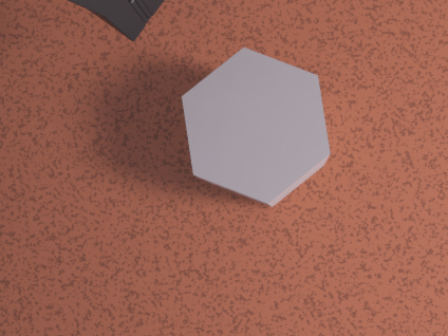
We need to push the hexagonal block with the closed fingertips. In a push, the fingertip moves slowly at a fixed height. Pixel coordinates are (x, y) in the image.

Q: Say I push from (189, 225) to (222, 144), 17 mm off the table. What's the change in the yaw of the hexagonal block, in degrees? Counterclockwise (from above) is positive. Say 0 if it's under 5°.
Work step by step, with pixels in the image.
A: In the image, it goes mostly up.
The center of mass is at (259, 134).
The push's line passes left of the center of mass.
Pushing up, left of the center of mass, turns it clockwise.
Answer: -22
